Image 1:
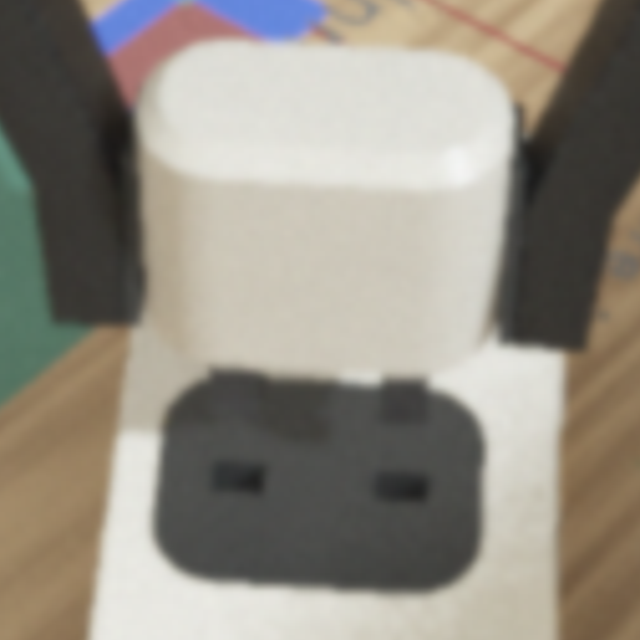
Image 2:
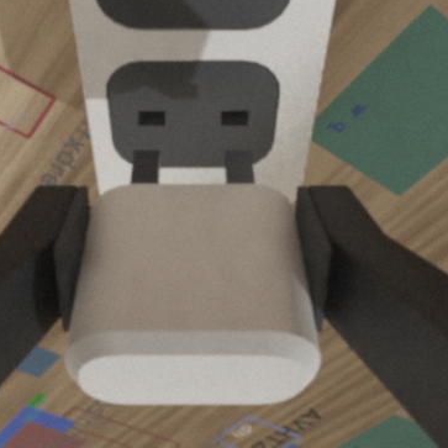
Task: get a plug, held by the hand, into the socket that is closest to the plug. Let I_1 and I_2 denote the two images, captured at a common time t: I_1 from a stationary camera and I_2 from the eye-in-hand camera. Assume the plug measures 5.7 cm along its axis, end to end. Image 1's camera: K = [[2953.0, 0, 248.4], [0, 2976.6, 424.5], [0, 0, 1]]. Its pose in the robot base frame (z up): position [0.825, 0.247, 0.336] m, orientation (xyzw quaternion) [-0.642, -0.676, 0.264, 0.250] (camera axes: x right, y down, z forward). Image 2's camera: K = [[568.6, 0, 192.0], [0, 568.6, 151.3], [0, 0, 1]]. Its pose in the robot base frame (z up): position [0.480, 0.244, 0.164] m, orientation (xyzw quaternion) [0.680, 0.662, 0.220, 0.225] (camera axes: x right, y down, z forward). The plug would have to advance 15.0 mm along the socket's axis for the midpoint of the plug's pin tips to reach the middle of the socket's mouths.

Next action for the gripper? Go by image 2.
It's lined up and straight, so push it straight in.
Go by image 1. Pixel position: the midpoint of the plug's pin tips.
[319, 410]
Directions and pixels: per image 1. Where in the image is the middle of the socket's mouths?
[319, 481]
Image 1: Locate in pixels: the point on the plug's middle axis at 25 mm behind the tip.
[321, 283]
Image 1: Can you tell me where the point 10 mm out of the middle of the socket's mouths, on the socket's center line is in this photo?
[320, 435]
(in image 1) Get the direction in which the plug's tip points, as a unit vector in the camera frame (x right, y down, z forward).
[0.01, 0.62, 0.79]
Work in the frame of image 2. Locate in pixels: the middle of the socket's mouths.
[193, 118]
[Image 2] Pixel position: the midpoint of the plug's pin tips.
[192, 155]
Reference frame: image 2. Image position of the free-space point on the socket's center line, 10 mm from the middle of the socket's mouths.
[193, 142]
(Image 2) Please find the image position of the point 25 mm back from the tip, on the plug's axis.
[192, 233]
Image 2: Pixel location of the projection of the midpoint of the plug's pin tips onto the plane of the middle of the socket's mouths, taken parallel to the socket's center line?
[192, 117]
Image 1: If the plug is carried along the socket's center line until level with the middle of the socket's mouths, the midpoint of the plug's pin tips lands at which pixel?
[318, 480]
